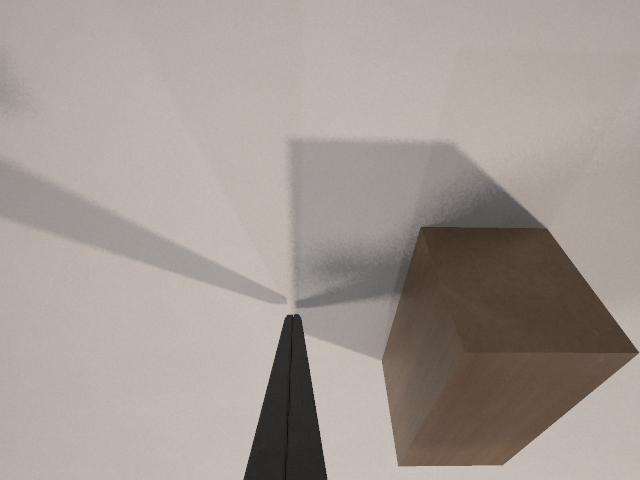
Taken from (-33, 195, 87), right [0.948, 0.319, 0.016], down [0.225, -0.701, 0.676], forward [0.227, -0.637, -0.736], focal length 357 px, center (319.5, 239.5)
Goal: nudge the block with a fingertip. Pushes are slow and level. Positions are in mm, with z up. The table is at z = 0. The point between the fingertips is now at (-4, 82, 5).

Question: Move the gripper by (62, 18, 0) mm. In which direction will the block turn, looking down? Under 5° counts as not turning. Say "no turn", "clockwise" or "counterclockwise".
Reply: no turn
